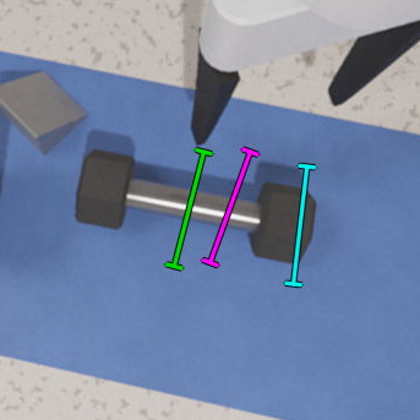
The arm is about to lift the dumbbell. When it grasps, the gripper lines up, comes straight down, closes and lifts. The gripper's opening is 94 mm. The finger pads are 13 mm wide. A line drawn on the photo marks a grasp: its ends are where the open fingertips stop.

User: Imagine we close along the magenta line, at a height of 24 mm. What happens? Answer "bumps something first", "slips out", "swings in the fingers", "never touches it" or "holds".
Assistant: swings in the fingers
